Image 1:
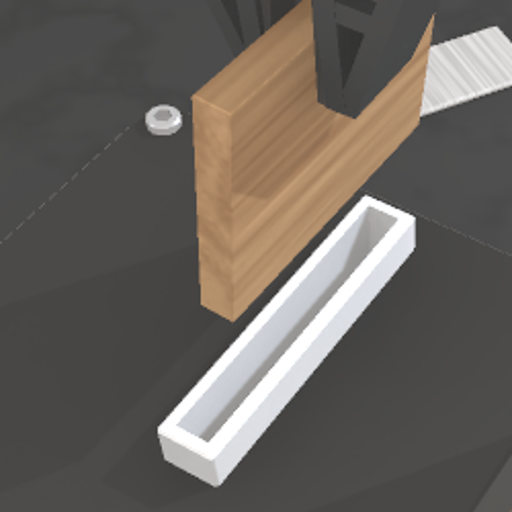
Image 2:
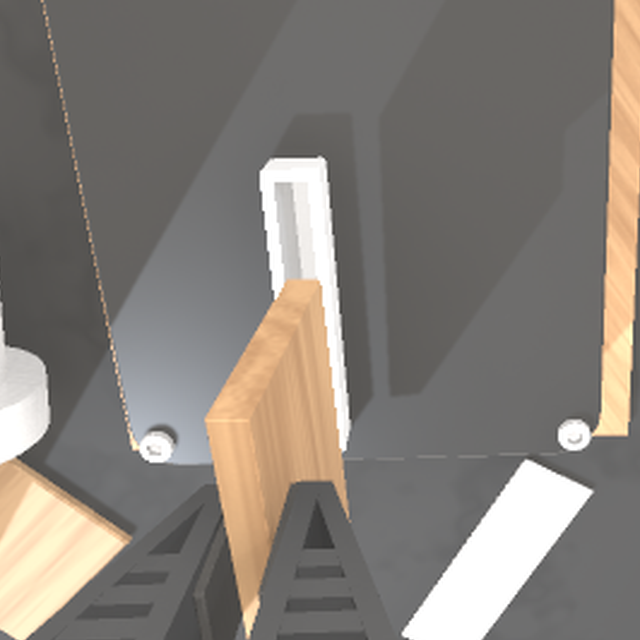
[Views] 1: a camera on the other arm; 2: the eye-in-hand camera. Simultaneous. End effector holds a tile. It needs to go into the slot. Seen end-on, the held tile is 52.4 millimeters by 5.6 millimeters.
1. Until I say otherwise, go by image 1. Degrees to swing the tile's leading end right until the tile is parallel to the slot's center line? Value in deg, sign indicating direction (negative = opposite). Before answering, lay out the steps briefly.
Leading end at [317, 208]
10 mm back along its center line: [320, 161]
If it were straight, that would be at [314, 161]
The difference has a component of 6.2 px right
At about 6.75 px/mm, that's 6.2 / 6.75 = 0.9 mm
Its back end leans asin(0.9 / 10) = 5° that way, so its leading end points left
Final answer: 5

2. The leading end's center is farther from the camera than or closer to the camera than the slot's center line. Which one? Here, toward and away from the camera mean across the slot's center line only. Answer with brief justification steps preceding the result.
Image 1: leading end at [317, 208], slot at [294, 315]
Image 2: leading end at [321, 412], slot at [305, 321]
Let g be the gap along the axis, d the offset away from image 1's camera, and s the offset to the right in image 1
s ≈ 4.9 mm
In image 1 it looks 16.1 mm out along the axis: 0.64 g + 0.76 d - 0.01 s = 16.1
In image 2 it looks 8.2 mm across the axis (right is positive): 0.88 d - 0.48 s = 8.2
Solving: g = 11.0 mm, d = 12.0 mm
Final answer: Farther

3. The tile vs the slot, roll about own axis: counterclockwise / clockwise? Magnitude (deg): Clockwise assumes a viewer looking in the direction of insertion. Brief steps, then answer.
Across its leading end, its midline runs from [302, 201] to [333, 216]
Matched to the slot, that would run from [302, 201] to [333, 216]
So it's rolled about 0°
Final answer: 0 degrees

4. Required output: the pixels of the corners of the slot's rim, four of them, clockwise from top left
[368, 205], [399, 218], [208, 443], [175, 425]

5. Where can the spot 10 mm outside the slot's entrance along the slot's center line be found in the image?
[290, 272]

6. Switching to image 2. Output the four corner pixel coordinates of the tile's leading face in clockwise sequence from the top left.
[287, 278], [321, 278], [350, 528], [321, 528]

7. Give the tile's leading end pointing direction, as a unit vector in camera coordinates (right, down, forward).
[0.06, -0.41, 0.91]

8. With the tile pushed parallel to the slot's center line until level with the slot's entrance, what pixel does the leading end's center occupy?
[329, 381]

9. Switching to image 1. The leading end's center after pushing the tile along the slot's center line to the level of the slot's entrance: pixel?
[321, 255]

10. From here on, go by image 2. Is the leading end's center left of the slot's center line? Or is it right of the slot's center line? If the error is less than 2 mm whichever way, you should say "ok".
Right

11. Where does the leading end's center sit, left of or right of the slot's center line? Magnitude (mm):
7.7 mm right
